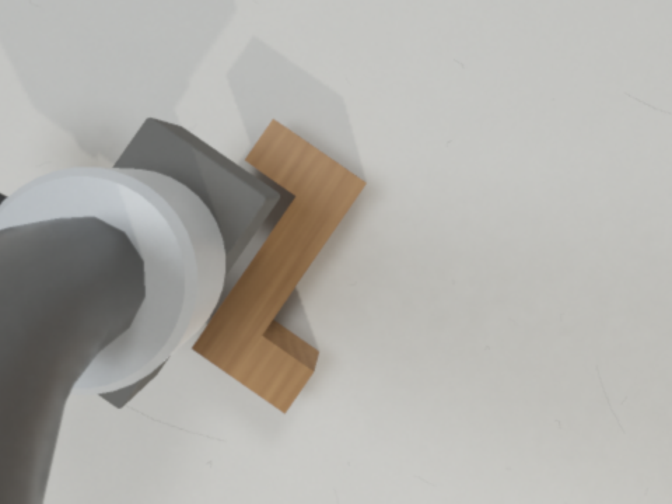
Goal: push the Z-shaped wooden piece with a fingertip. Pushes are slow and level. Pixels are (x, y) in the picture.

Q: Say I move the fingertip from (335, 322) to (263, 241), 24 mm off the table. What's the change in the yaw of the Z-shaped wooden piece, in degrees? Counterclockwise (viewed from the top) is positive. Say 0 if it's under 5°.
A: 0
